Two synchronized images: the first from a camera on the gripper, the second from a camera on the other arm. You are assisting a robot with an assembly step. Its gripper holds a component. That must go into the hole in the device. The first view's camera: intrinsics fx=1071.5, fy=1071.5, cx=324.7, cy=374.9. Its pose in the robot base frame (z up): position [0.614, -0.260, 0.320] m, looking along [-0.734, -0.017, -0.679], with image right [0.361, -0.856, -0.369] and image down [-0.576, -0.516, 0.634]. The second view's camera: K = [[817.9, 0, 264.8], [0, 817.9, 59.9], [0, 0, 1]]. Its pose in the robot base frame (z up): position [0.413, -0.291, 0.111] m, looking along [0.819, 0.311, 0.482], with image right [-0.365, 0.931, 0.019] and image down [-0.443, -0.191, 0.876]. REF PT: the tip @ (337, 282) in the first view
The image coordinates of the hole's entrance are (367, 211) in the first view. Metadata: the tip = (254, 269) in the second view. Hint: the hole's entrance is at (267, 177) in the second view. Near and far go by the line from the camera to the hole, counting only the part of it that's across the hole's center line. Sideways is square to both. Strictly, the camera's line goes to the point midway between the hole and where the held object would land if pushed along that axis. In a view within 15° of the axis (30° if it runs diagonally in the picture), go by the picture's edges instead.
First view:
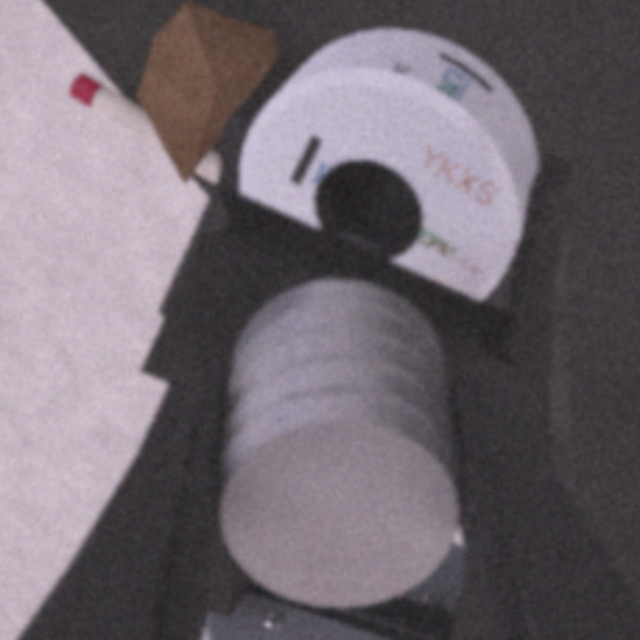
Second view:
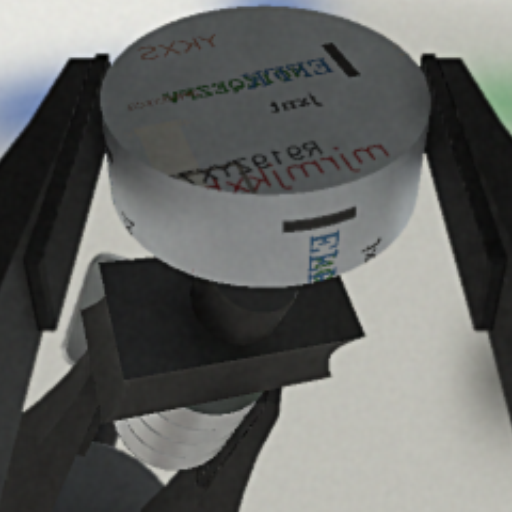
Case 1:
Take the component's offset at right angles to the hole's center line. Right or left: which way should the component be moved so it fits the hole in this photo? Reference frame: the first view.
left
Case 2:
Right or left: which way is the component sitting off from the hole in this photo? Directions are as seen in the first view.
right
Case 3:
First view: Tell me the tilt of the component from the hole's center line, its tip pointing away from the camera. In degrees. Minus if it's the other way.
+16.1
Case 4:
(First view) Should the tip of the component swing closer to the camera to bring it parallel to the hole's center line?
Yes
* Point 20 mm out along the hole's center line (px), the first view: (324, 278)
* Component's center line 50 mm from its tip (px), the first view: (339, 495)
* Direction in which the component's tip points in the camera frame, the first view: [0.01, -0.52, 0.86]
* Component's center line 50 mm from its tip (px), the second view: (175, 401)
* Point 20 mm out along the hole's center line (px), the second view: (265, 270)
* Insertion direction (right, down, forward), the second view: [0.01, -0.84, -0.54]
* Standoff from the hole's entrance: 19.4 mm
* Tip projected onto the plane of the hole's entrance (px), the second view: (255, 179)
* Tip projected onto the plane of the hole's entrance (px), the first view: (378, 216)
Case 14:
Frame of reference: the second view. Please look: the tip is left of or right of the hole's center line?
Left
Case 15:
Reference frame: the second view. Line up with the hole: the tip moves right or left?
Right
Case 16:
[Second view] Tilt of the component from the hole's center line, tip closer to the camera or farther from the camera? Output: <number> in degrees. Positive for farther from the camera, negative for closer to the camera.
-9.4
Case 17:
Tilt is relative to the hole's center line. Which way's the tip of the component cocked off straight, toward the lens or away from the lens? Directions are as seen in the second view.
Toward
